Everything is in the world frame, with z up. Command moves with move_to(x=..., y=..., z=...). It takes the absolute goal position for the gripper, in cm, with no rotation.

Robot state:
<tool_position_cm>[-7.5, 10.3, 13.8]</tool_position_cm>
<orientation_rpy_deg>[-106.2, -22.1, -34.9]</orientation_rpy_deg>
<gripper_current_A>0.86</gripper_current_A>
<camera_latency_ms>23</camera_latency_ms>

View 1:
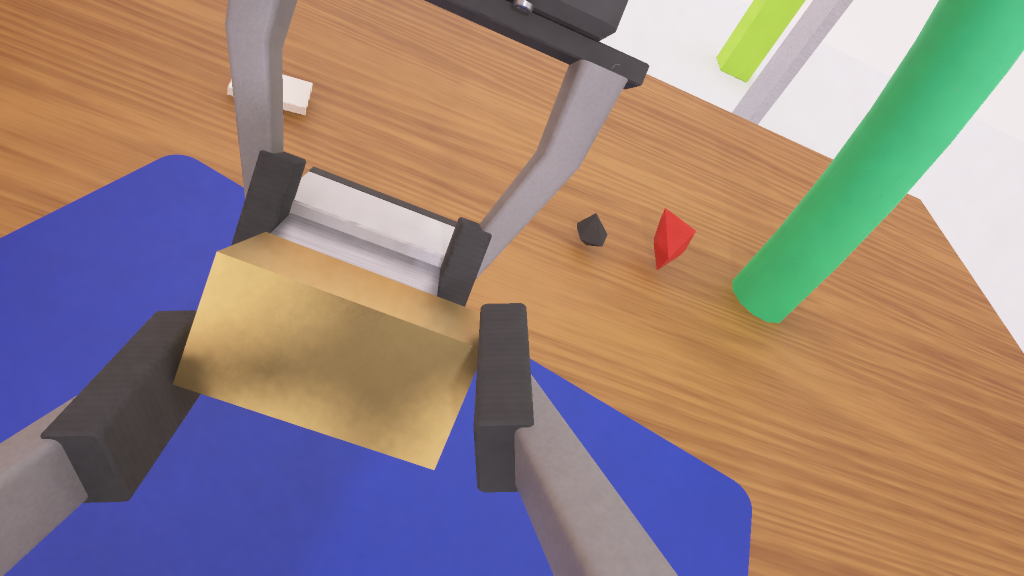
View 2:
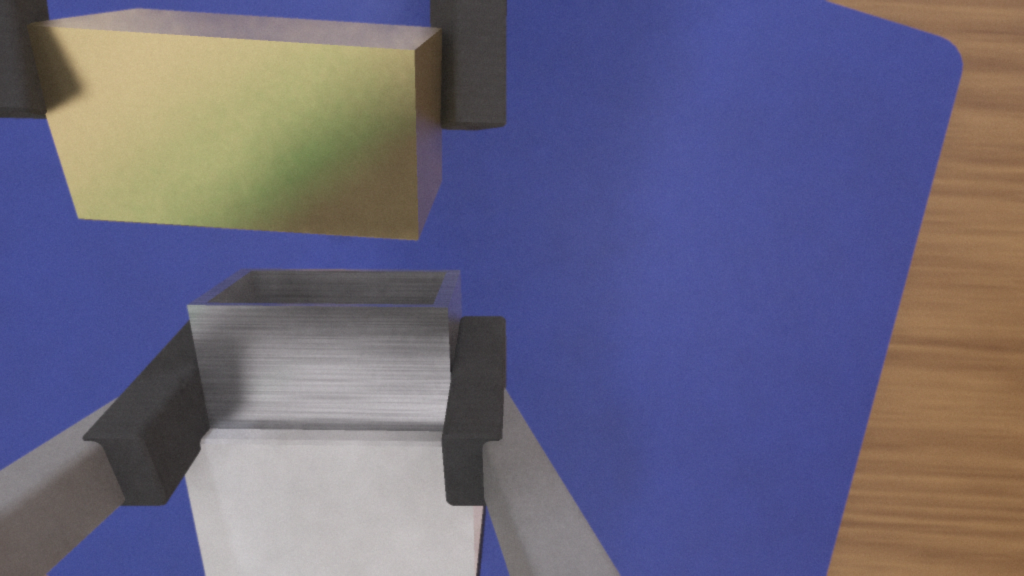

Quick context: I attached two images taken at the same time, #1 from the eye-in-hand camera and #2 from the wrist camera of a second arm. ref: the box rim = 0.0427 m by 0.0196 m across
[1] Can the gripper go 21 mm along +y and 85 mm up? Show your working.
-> Now at [-7.5, 10.3, 13.8]
Move by [0.0, 2.1, 8.5]
x: -7.5 + 0.0 = -7.5
y: 10.3 + 2.1 = 12.4
z: 13.8 + 8.5 = 22.3
Answer: move_to(x=-7.5, y=12.4, z=22.3)
